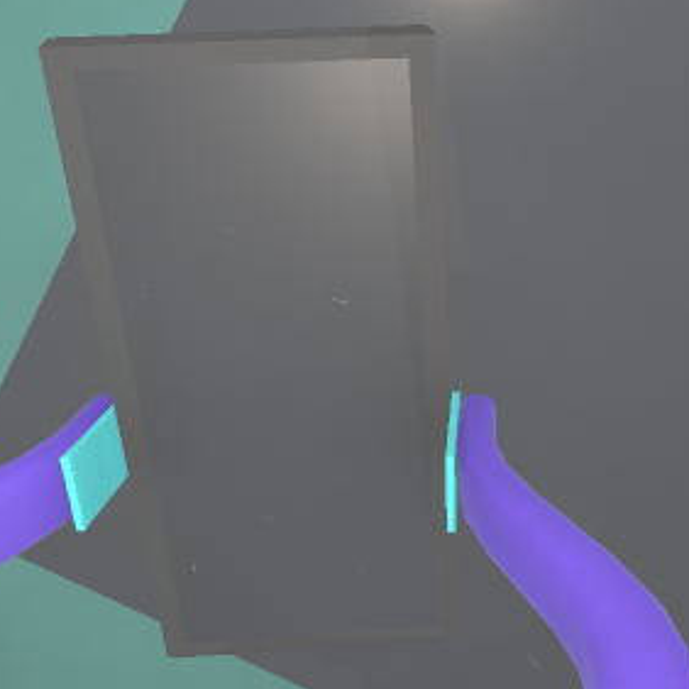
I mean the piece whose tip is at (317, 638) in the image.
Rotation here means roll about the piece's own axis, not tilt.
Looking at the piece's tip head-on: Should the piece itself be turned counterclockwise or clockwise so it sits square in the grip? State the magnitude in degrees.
5° counterclockwise
